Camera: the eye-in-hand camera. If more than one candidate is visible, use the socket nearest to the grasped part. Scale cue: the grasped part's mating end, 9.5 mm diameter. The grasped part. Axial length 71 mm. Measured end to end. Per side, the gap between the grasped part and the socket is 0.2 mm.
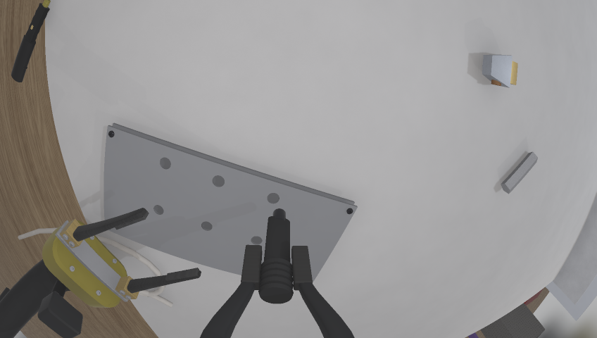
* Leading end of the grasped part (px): (279, 213)
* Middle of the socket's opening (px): (273, 198)
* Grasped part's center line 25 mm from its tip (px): (278, 237)
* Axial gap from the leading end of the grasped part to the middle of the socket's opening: 19 mm
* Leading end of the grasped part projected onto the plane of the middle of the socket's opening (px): (278, 200)
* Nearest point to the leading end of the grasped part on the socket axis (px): (273, 211)

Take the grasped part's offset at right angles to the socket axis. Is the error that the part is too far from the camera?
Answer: Yes

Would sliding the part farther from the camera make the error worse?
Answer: Yes

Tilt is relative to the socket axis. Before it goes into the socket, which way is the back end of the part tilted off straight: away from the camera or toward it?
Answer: The back end is tilted 6° away from the camera.

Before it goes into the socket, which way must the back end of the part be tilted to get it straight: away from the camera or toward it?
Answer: The back end must be tilted 6° toward the camera.

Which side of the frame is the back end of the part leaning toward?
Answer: Left

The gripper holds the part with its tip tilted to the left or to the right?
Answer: The tip is tilted to the right.
